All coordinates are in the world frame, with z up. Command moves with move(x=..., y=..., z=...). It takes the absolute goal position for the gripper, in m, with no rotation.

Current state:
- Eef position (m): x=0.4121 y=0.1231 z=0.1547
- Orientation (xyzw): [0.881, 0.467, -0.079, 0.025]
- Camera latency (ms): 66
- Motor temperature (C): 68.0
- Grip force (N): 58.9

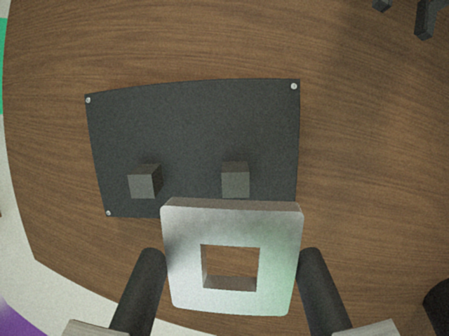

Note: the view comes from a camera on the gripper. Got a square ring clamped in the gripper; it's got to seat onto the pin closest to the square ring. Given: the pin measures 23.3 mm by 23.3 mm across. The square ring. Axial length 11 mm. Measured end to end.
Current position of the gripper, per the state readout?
x=0.4121 y=0.1231 z=0.1547

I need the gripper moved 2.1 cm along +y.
move(x=0.4121, y=0.1441, z=0.1547)
